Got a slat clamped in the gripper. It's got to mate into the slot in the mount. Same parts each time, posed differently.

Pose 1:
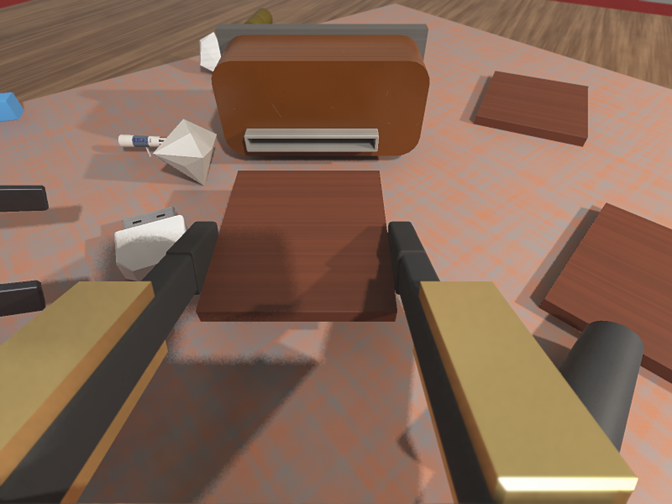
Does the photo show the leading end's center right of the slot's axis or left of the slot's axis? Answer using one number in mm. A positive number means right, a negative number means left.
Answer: 0.0
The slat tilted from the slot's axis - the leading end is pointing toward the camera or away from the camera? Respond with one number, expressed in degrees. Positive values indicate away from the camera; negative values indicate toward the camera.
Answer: 0
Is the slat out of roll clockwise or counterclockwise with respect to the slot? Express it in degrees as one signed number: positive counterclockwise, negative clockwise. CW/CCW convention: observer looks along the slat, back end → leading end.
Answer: 0
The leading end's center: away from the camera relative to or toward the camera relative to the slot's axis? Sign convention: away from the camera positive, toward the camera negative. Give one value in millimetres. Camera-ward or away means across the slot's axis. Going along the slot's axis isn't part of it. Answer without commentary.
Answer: 0.0
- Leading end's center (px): (309, 175)
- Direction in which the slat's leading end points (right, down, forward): [0.00, -0.73, 0.68]

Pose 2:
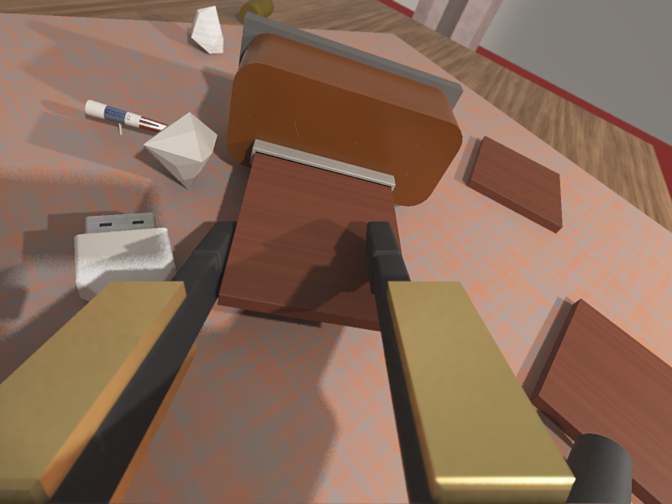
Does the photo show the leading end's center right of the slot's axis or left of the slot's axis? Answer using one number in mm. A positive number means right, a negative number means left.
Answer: -0.1
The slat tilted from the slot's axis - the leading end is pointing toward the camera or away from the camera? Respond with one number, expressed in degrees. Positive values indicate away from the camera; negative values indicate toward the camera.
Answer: 0
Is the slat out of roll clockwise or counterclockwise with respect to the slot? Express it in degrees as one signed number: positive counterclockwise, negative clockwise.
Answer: 0
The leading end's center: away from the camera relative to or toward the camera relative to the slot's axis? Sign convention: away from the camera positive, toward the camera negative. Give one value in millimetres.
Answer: -0.1
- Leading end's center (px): (324, 175)
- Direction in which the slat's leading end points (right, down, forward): [0.00, -0.73, 0.68]
